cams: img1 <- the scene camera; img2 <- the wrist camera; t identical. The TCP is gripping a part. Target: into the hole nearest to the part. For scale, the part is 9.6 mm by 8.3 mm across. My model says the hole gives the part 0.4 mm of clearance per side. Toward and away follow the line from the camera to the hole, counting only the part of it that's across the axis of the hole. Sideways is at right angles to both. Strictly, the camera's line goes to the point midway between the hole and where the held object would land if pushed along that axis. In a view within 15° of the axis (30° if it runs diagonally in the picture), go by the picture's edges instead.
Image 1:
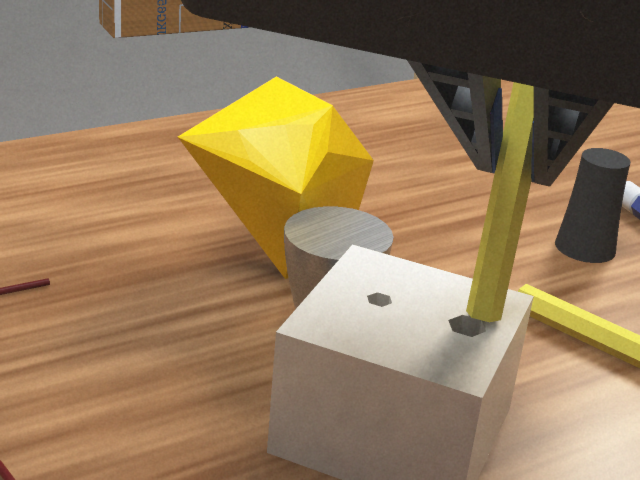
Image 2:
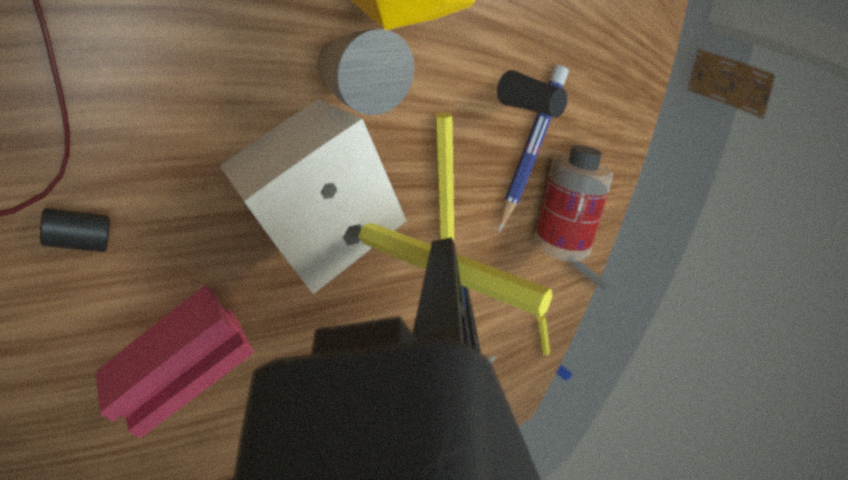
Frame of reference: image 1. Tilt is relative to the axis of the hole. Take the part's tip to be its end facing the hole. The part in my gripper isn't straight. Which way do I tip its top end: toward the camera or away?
Toward the camera.
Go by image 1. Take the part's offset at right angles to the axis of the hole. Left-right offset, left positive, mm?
-3.7 mm
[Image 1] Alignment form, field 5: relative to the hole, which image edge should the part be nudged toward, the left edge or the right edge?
Left edge
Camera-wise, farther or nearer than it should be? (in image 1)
Farther
